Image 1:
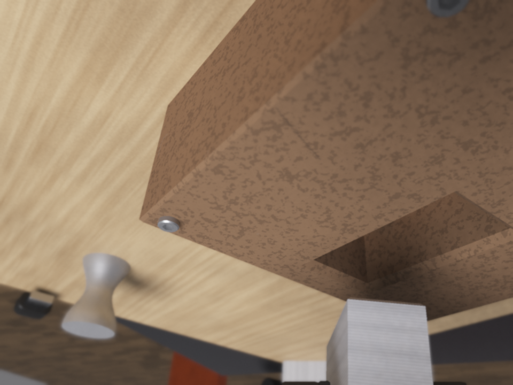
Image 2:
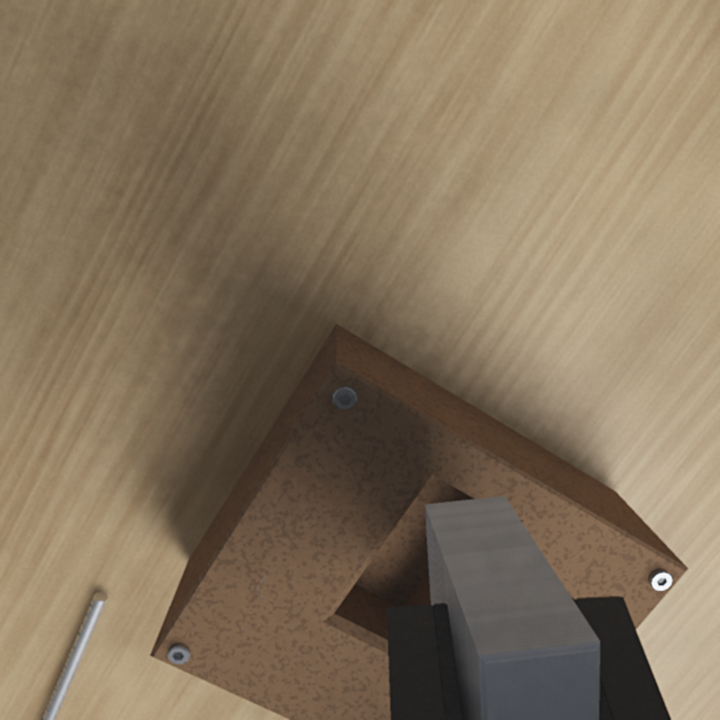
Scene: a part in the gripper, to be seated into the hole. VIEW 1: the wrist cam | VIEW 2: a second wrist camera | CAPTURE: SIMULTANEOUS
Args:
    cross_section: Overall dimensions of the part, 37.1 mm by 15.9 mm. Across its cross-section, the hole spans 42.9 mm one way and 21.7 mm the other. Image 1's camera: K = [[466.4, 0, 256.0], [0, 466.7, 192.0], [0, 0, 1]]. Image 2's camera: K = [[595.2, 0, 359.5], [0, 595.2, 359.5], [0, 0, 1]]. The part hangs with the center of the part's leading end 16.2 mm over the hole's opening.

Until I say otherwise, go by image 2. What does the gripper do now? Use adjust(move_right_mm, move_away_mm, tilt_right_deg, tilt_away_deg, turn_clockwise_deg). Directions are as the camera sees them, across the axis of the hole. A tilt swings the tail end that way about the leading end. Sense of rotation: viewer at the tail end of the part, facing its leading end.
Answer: adjust(-9.3, 6.7, -2, 2, 37)
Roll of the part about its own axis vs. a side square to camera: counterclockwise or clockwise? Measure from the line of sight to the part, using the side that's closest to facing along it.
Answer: Clockwise
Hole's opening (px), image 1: (403, 252)
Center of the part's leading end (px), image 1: (368, 326)
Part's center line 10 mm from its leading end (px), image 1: (370, 369)
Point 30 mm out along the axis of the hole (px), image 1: (418, 380)
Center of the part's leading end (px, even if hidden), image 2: (467, 581)
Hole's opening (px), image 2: (421, 571)
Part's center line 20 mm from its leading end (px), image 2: (495, 650)
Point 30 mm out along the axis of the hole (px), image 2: (443, 670)
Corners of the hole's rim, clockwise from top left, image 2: (433, 478), (511, 522), (409, 656), (333, 619)
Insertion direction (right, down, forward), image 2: [-0.04, -0.27, 0.96]
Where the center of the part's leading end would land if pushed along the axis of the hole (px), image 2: (452, 537)
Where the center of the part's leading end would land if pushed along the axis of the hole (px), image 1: (364, 265)
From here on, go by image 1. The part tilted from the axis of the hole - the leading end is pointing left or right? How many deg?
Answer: 2° right
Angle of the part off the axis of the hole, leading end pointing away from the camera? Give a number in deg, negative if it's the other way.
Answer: -2
